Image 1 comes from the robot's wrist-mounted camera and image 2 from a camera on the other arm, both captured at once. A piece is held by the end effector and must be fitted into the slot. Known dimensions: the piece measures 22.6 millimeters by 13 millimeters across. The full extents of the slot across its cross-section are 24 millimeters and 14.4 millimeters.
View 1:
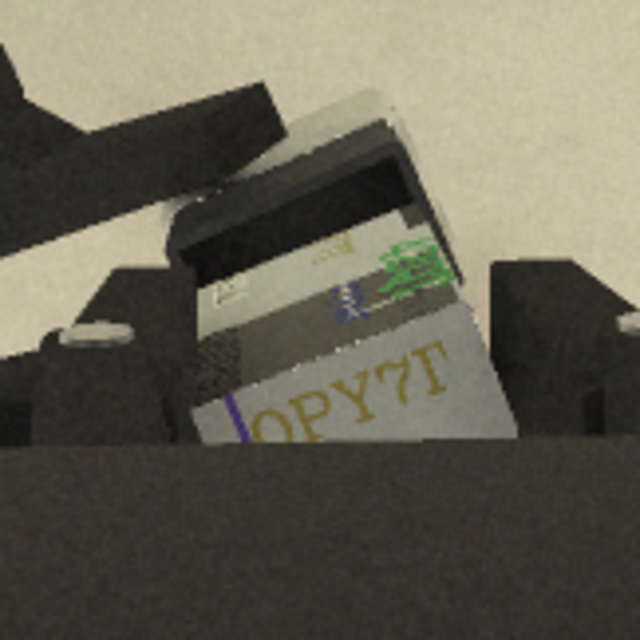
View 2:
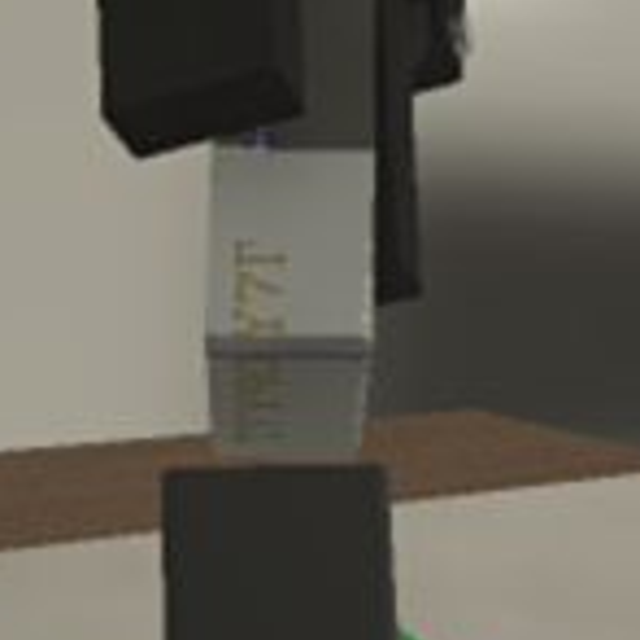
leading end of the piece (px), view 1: (330, 308)
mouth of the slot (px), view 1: (314, 266)
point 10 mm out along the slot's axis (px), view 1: (318, 287)
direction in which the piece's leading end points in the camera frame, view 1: [-0.02, -0.20, 0.98]
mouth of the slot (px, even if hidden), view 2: (268, 533)
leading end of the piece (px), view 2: (286, 401)
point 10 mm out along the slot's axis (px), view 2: (264, 420)
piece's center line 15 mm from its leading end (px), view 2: (290, 242)
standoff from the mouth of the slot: 12 mm
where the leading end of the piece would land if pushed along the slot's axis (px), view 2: (291, 534)
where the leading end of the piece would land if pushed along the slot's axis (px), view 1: (325, 282)
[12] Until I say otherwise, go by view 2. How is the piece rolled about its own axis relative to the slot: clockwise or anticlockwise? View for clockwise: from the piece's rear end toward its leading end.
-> clockwise
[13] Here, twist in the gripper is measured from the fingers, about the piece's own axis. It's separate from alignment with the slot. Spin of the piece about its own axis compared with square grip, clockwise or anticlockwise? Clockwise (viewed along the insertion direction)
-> anticlockwise
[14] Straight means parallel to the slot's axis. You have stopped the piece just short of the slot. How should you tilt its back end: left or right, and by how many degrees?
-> Left, 3°
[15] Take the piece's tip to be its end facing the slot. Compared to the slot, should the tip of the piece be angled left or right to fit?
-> Right.
